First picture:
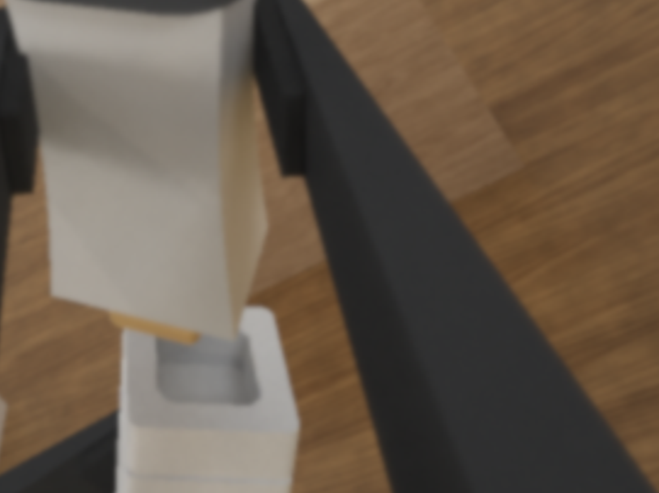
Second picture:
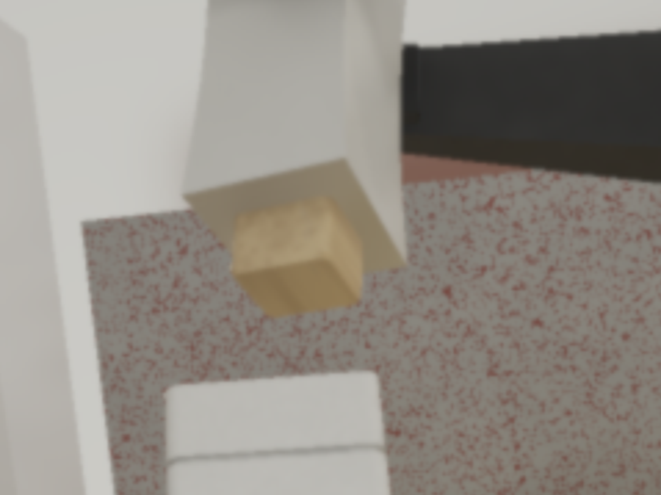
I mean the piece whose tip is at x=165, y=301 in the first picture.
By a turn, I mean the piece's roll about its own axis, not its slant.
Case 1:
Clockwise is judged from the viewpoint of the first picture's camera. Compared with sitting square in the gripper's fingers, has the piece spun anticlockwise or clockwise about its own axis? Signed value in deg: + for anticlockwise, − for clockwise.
-21
